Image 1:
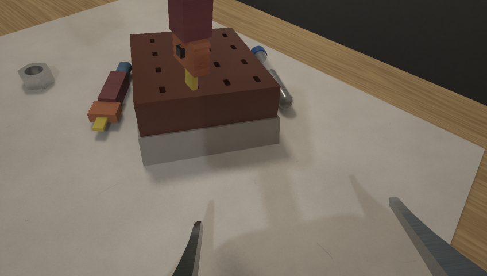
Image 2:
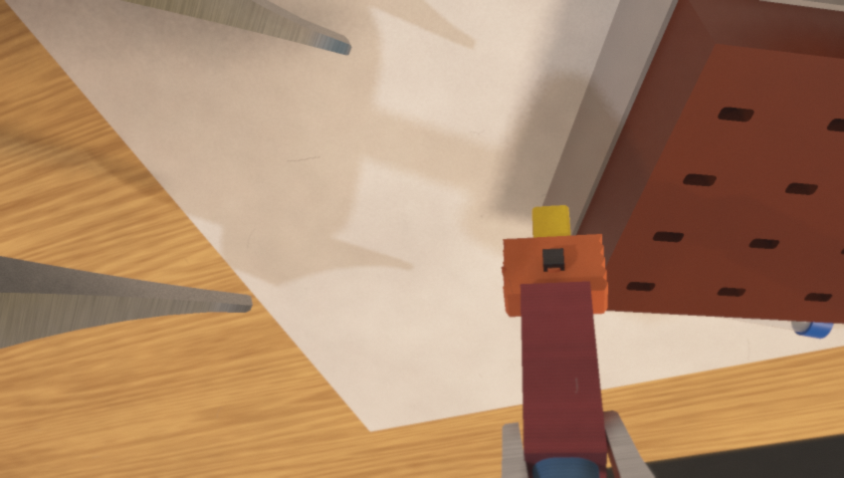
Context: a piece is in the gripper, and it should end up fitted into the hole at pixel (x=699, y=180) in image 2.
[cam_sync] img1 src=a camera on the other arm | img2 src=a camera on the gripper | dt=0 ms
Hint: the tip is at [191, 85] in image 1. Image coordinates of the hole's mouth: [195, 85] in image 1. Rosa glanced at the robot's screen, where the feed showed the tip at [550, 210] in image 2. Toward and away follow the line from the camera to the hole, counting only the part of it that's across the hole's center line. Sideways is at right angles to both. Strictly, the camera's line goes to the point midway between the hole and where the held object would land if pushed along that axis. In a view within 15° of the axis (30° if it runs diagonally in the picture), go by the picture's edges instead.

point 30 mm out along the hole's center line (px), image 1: [192, 35]
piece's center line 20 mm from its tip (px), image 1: [190, 42]
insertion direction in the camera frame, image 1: [-0.03, 0.79, 0.61]
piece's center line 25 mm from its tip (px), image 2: [556, 308]
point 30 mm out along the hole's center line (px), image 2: [745, 274]
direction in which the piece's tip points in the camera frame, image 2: [0.07, -0.72, 0.69]
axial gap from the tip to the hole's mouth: 23.9 mm
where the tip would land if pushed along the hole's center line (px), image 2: [530, 136]
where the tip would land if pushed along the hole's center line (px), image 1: [194, 130]
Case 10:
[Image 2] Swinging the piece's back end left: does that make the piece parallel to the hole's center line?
no
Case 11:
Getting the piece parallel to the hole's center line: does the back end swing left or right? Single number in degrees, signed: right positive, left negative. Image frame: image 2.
8
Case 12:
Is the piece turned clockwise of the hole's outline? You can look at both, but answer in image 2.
No.
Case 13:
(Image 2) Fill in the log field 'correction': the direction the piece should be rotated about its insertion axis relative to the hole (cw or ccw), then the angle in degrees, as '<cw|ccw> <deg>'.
cw 18
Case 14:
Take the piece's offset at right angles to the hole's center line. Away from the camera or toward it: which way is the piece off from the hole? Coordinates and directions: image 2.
toward
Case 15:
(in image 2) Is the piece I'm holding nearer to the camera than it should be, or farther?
It's nearer than it should be.
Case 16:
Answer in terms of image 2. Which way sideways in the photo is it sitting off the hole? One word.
left
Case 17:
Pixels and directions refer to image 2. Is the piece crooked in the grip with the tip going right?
yes
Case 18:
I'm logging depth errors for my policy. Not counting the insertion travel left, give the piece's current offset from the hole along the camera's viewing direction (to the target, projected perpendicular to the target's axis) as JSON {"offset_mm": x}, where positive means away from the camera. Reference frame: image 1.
{"offset_mm": -44.9}
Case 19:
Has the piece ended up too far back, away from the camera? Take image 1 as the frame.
No
